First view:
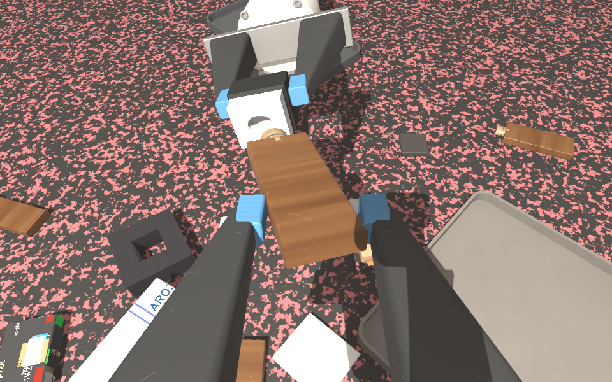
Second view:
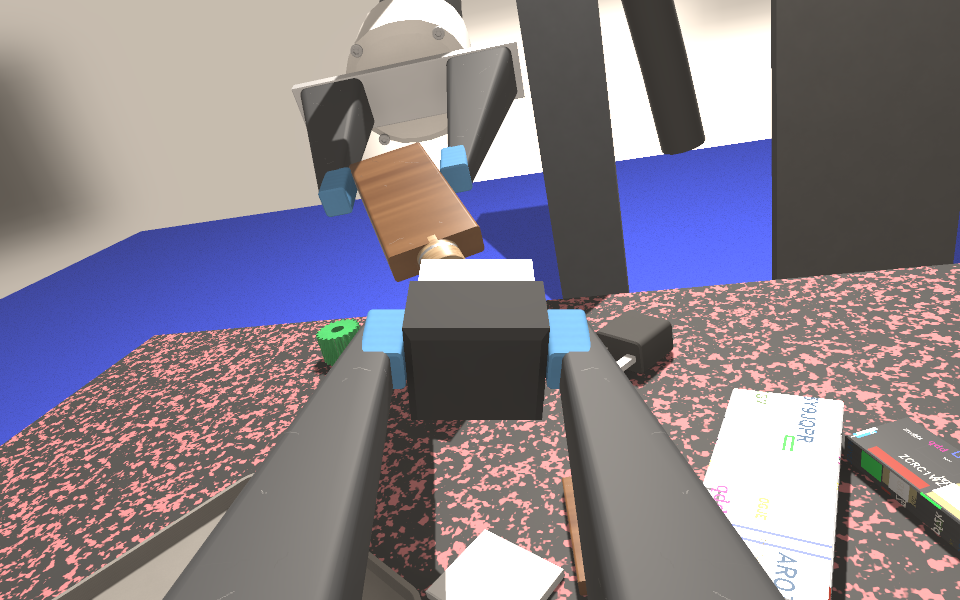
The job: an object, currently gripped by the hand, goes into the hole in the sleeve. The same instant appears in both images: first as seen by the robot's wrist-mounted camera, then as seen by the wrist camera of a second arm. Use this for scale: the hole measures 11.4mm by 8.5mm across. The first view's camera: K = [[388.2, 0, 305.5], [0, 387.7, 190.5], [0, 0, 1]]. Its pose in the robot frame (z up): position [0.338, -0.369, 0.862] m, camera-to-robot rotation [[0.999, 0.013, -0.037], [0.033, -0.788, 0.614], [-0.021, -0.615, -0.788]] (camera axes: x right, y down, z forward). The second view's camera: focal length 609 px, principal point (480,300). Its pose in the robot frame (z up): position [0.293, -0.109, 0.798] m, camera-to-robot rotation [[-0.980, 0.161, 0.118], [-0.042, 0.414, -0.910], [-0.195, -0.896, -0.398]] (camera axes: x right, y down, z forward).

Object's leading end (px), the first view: (273,136)
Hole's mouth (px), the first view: (259,125)
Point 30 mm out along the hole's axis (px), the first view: (250,163)
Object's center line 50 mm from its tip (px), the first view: (307,207)
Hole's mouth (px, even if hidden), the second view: (476,298)
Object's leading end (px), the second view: (446,270)
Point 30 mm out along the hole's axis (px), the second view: (477,234)
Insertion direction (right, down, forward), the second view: [0.00, 0.59, -0.81]
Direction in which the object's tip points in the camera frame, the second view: [0.32, 0.55, -0.77]
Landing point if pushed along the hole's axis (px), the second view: (444,298)
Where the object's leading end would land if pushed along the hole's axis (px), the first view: (276,122)
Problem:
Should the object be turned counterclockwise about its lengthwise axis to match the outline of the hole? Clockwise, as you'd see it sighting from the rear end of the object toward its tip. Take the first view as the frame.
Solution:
Yes
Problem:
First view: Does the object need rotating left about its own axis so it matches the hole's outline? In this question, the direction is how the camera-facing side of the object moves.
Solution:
Yes
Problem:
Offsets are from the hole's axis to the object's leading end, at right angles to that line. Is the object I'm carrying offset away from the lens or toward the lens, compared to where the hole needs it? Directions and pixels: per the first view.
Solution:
It's offset toward the lens.
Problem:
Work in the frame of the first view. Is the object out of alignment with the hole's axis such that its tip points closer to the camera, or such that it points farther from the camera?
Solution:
Farther
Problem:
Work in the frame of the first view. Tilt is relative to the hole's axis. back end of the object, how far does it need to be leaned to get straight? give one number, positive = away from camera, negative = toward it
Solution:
+8.0°
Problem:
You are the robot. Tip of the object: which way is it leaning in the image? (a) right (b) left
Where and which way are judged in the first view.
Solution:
b
